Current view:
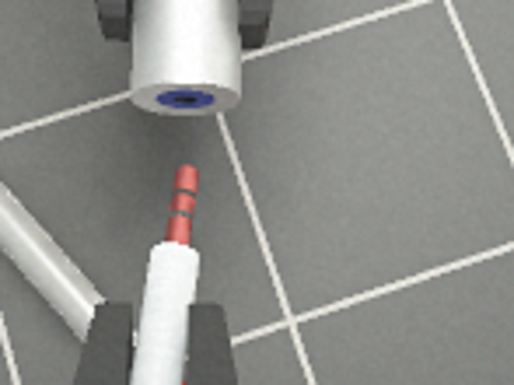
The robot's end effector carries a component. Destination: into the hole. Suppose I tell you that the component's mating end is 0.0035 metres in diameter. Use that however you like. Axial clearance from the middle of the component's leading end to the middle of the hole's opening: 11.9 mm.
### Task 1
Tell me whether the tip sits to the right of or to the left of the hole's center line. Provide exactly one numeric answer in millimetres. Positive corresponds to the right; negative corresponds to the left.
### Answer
0
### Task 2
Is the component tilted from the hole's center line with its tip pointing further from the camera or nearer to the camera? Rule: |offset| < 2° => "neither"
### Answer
Further
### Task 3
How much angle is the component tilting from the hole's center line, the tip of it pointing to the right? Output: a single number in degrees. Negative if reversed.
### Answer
6.5
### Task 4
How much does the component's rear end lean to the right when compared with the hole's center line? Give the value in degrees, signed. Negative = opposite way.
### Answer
-6.5
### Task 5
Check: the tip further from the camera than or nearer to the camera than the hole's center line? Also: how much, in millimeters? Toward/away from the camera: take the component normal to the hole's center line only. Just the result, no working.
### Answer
3 mm nearer
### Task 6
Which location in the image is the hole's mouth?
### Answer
[185, 99]
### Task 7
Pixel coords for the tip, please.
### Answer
[188, 170]
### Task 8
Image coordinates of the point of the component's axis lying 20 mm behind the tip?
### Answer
[169, 295]
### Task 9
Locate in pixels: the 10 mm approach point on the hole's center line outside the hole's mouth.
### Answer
[184, 163]
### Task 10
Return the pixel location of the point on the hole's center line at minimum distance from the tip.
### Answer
[184, 175]
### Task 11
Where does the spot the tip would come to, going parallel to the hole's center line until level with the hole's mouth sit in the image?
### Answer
[189, 92]
